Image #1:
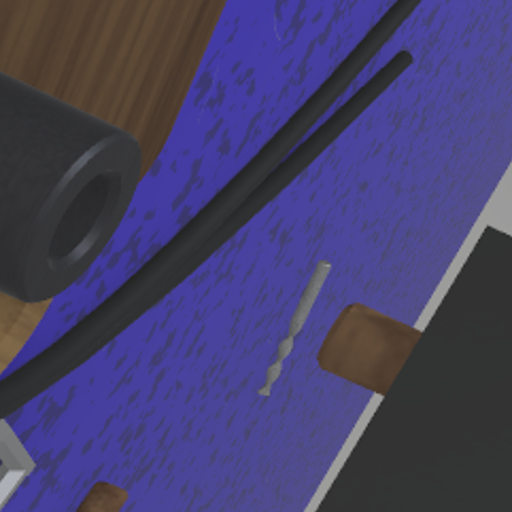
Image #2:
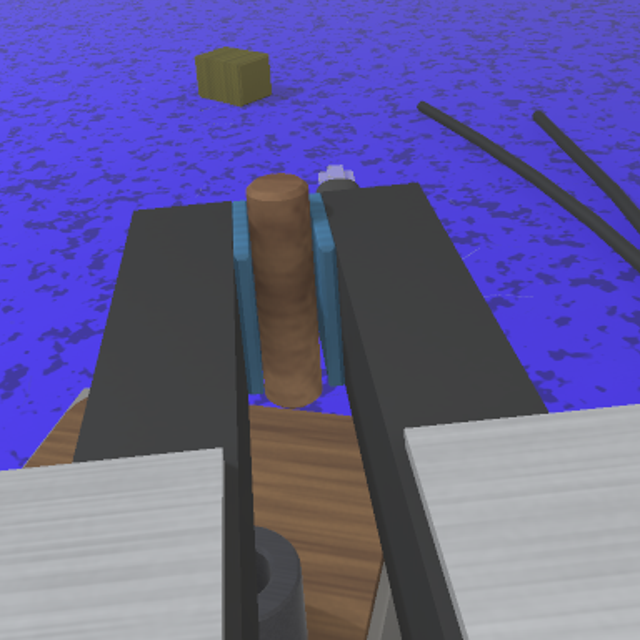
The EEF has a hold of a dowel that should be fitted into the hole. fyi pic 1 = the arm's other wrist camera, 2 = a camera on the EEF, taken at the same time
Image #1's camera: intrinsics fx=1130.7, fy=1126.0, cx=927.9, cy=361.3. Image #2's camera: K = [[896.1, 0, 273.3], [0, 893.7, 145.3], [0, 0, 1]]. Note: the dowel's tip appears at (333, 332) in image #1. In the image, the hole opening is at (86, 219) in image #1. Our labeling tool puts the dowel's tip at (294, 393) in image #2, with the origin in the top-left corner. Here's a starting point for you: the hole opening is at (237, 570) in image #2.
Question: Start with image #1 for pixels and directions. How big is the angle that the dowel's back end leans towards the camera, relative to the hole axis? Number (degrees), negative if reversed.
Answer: 0
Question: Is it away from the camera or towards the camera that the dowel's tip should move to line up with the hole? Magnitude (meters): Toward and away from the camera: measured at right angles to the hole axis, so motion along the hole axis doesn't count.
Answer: Towards, 0.0134 m
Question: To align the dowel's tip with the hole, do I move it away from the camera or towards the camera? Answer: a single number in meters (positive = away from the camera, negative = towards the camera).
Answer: -0.0134
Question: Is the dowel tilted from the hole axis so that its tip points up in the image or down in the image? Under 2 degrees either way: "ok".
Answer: ok
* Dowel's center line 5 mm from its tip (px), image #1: (382, 354)
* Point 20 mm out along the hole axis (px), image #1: (324, 326)
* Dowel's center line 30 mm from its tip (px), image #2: (276, 183)
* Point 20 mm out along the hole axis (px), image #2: (221, 443)
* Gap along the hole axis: 0.0191 m
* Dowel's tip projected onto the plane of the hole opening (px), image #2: (304, 509)
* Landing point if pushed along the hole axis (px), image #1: (131, 242)
